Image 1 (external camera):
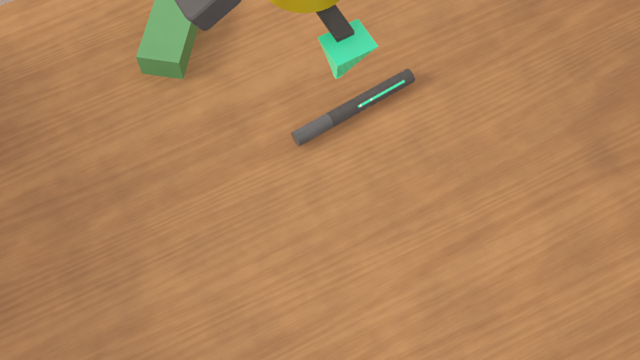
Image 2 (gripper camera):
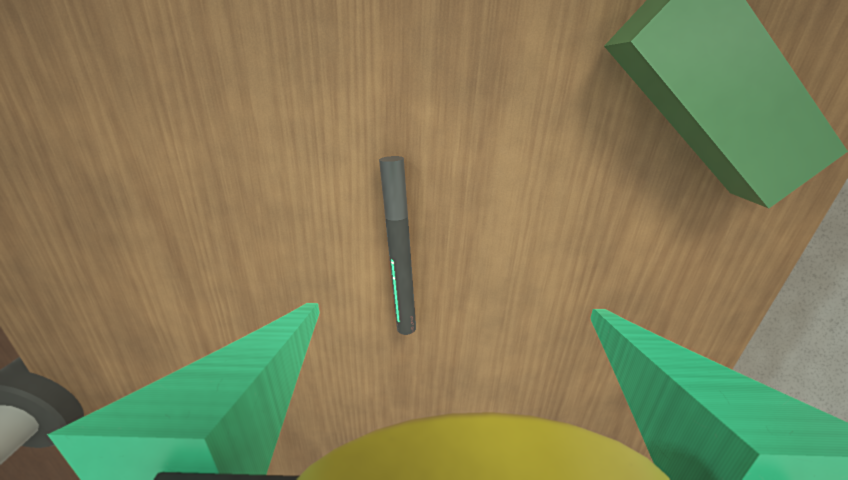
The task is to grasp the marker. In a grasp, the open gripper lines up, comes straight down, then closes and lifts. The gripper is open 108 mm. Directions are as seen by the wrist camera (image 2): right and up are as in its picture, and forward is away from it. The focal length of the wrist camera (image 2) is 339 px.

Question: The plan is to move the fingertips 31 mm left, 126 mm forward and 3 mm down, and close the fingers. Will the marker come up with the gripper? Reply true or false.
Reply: true

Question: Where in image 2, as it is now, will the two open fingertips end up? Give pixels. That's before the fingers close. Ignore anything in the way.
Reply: [328, 279] and [469, 281]
